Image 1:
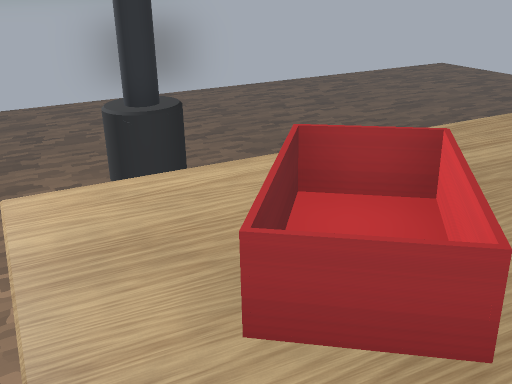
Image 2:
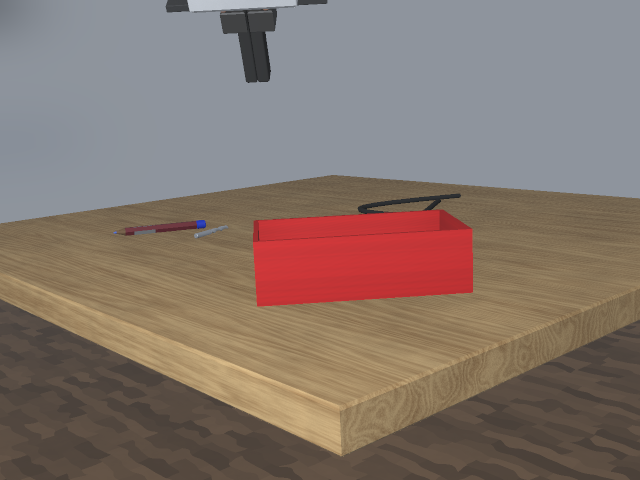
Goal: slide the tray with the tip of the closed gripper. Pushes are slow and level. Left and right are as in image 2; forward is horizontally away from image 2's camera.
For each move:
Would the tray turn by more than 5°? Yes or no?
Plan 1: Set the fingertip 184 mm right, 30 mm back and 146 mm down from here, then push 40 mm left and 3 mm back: No
